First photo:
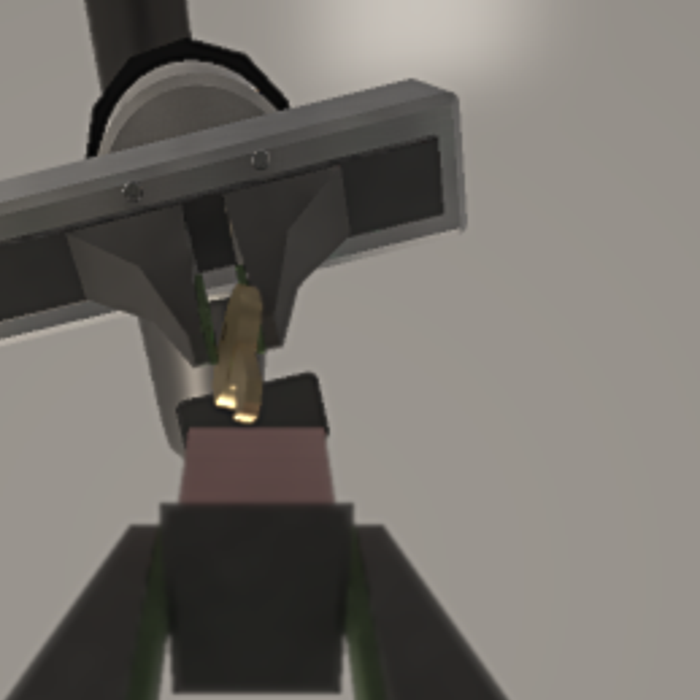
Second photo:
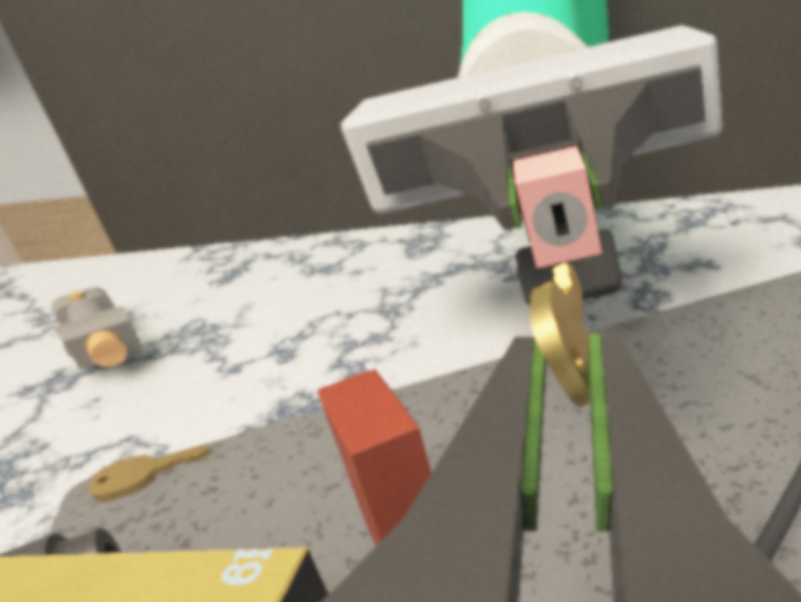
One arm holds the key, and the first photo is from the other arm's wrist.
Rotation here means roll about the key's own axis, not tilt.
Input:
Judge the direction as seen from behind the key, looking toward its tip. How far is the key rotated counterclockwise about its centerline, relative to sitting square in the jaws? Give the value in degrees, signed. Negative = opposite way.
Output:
27
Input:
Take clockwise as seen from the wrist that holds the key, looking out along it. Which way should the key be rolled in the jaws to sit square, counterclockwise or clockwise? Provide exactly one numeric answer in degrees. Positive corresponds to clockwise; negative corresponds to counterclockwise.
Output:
27
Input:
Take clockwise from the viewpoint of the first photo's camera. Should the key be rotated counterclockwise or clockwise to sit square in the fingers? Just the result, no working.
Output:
Counterclockwise
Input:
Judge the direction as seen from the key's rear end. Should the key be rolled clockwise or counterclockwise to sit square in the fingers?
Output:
Clockwise
